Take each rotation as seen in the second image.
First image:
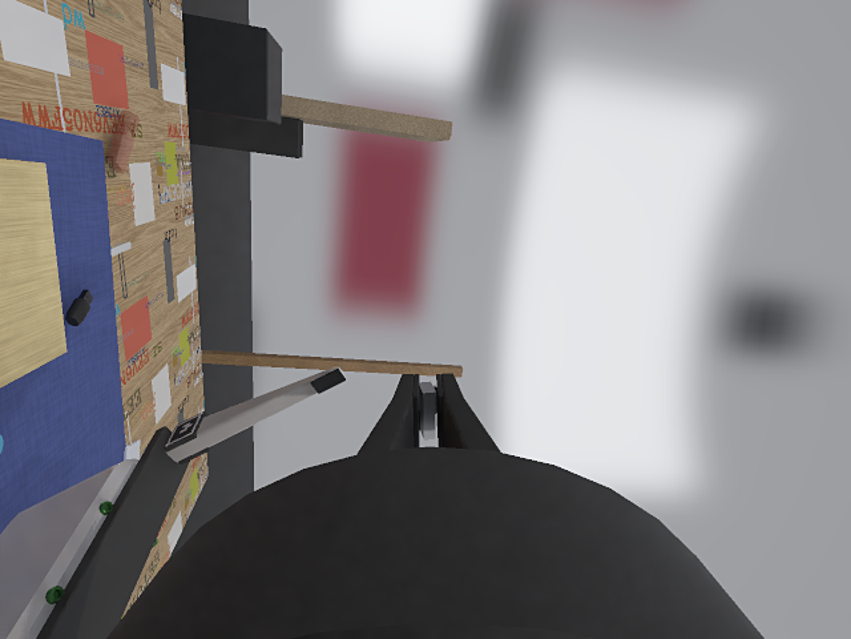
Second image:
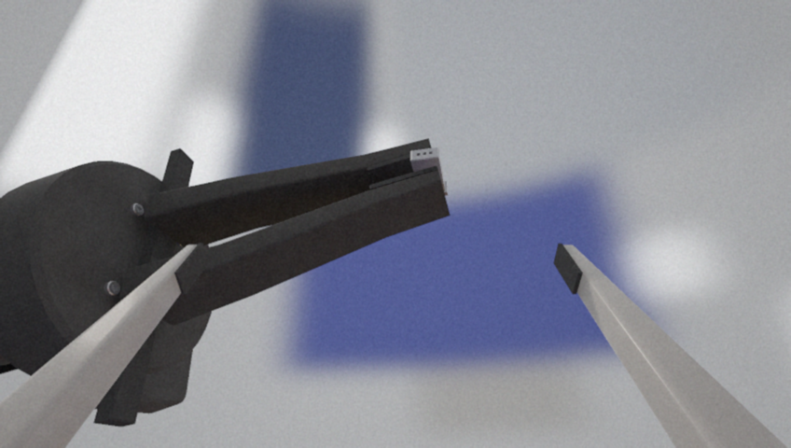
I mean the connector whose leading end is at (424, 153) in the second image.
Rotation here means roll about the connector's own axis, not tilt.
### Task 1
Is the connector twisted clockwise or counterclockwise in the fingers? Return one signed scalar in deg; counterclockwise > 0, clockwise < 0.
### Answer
-10
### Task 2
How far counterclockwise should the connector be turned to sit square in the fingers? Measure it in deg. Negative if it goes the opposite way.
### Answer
10
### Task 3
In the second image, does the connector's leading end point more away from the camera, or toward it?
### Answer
Toward
